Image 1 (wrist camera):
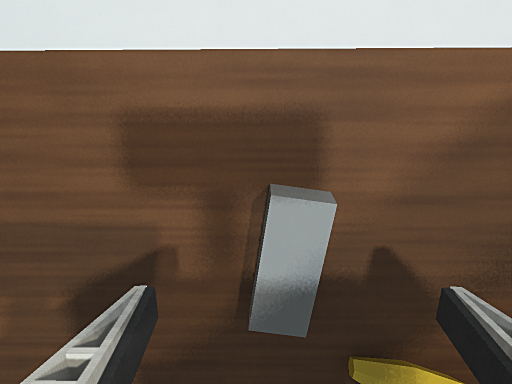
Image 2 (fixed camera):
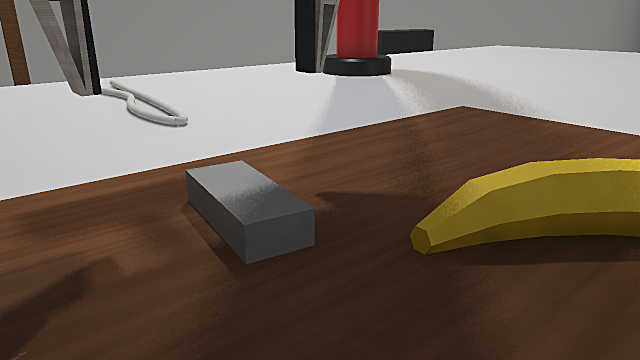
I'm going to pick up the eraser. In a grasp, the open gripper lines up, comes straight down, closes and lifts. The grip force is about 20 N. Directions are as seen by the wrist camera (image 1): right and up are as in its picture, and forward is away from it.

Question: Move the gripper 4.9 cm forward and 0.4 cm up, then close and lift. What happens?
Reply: It's held firmly, and lifts cleanly.

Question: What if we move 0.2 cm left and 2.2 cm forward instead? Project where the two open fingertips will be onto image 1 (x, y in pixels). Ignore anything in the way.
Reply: (168, 282) and (398, 283)

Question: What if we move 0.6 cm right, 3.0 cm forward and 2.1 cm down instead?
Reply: (197, 333) and (412, 335)

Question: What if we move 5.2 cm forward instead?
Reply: (190, 264) and (375, 265)

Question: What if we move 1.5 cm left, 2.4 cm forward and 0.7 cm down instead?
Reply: (131, 300) and (357, 301)

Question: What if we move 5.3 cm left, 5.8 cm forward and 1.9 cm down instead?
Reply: (73, 305) and (250, 306)
